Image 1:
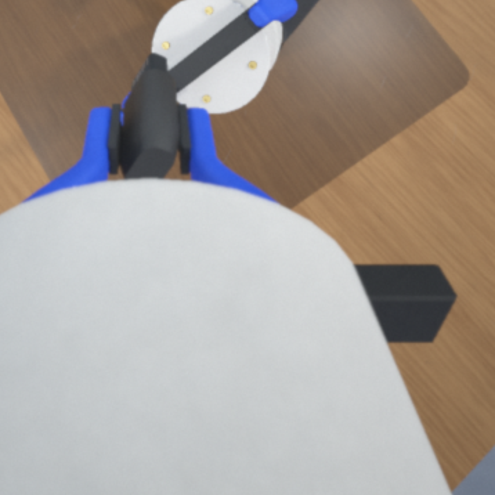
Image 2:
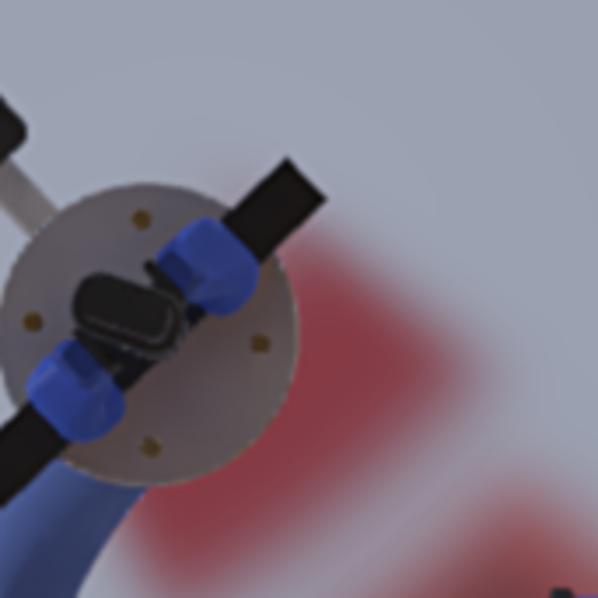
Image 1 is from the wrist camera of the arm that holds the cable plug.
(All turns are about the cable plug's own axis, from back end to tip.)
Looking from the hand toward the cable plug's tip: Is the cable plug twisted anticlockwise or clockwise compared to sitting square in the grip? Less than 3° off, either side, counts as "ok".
Clockwise
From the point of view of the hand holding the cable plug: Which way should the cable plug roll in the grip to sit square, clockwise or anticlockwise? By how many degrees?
Anticlockwise, 27°
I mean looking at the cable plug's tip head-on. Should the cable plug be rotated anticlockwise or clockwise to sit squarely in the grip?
Clockwise
